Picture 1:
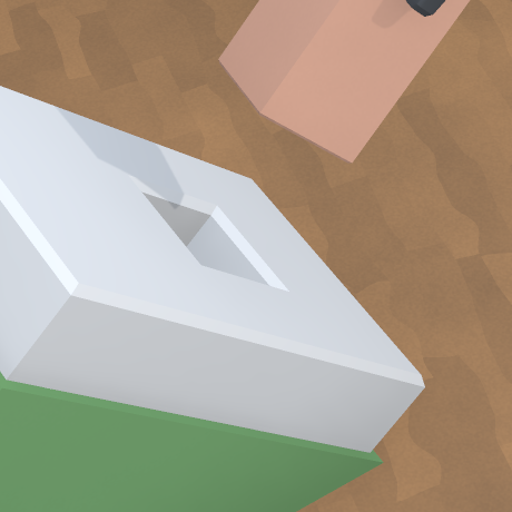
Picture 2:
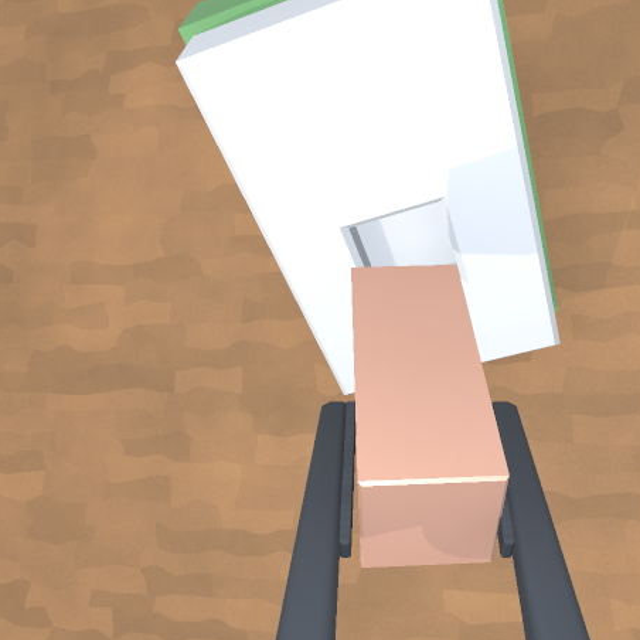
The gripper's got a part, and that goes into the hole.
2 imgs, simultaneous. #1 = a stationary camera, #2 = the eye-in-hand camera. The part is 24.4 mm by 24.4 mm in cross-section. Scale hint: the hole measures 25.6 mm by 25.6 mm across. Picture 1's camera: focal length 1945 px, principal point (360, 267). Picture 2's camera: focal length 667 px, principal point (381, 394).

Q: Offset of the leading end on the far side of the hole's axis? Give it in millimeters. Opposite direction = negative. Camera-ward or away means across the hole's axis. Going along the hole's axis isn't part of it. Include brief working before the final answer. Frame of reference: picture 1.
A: Picture 1: leading end at (283, 113), hole at (209, 233)
Picture 2: leading end at (402, 308), hole at (406, 257)
Let g be the gap along the axis, d the offset away from picture 1's camera, and s the offset to the right in picture 1
s ≈ -3.2 mm
In picture 1 it looks 28.1 mm out along the axis: 0.96 g + 0.29 d = 28.1
In picture 2 it looks -1.5 mm across the axis (right is positive): 0.79 d - 0.61 s = -1.5
Solving: g = 30.6 mm, d = -4.4 mm
So: -4.4

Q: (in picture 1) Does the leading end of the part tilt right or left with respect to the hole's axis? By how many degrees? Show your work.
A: Leading end at (283, 113)
20 mm back along its center line: (340, 32)
If it were straight, that would be at (343, 35)
The difference has a component of 4.4 px left
At about 5.07 px/mm, that's 4.4 / 5.07 = 0.9 mm
Its tail end leans asin(0.9 / 20) = 3° that way, so its leading end points right
So: right, 3°

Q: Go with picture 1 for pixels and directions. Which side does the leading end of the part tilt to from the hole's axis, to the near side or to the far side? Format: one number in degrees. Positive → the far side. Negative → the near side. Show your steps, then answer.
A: Leading end at (283, 113)
20 mm back along its center line: (340, 32)
If it were straight, that would be at (343, 35)
The difference has a component of 0.6 px to the far side
At about 0.84 px/mm, that's 0.6 / 0.84 = 0.7 mm
Its tail end leans asin(0.7 / 20) = 2° that way, so its leading end points to the near side
So: -2

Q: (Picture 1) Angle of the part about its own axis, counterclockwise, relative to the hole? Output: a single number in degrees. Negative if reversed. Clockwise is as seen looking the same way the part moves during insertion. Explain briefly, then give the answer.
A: Across its leading end, its midline runs from (239, 89) to (325, 136)
Matched to the hole, that would run from (247, 98) to (317, 127)
So it's rolled about 18° clockwise
So: -18
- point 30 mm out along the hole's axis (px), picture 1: (296, 121)
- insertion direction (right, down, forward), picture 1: [-0.61, 0.75, 0.25]
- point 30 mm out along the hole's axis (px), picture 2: (409, 323)
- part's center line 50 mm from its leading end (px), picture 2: (422, 463)
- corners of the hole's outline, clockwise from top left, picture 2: (348, 231), (439, 205), (461, 282), (377, 304)
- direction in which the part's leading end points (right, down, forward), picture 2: [-0.05, -0.68, 0.73]
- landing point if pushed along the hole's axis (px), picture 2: (400, 241)
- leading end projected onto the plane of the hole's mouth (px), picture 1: (193, 228)
